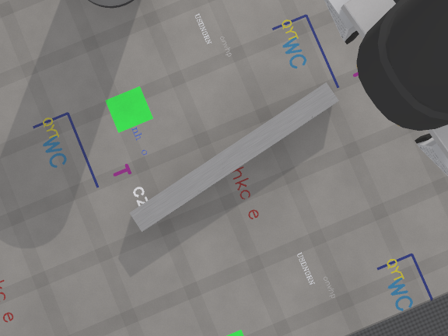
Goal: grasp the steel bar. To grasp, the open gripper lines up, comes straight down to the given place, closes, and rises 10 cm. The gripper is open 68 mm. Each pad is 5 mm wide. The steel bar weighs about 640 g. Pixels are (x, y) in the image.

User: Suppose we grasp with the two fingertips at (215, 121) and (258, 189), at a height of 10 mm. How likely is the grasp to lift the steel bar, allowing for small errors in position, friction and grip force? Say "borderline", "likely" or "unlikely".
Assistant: likely
